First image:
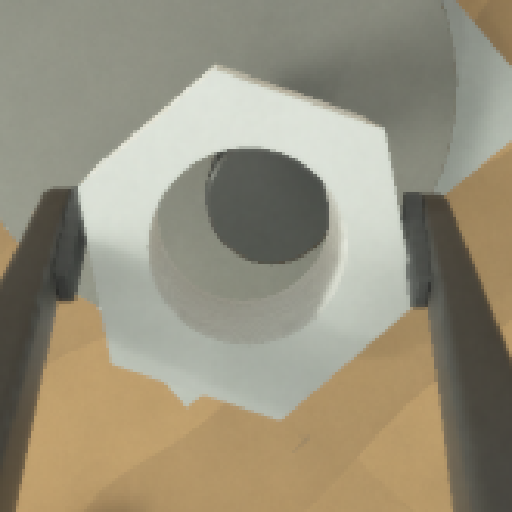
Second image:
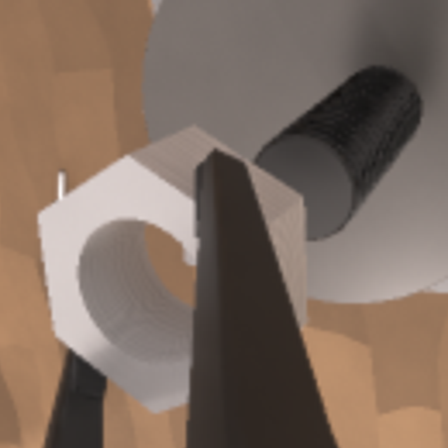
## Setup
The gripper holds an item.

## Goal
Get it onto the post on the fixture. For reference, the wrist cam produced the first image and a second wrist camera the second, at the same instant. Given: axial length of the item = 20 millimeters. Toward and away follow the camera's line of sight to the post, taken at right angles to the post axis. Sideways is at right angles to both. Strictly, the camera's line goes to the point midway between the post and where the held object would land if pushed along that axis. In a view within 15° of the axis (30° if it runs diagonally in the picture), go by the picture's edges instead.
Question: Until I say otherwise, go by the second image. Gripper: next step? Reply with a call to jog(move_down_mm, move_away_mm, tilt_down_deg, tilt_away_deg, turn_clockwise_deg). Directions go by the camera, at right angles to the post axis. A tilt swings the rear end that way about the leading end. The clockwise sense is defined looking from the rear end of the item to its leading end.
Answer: jog(4.7, -4.8, 4, 2, 0)
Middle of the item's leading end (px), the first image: (244, 215)
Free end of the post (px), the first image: (271, 201)
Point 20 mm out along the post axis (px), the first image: (273, 231)
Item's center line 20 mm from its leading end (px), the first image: (248, 245)
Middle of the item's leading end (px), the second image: (204, 248)
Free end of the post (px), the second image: (301, 190)
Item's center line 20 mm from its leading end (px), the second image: (142, 292)
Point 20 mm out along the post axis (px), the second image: (262, 229)
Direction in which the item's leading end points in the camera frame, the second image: [0.52, -0.24, 0.82]
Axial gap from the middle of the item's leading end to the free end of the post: 3.03 cm
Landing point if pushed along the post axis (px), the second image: (270, 187)
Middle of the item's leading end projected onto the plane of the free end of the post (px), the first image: (247, 172)
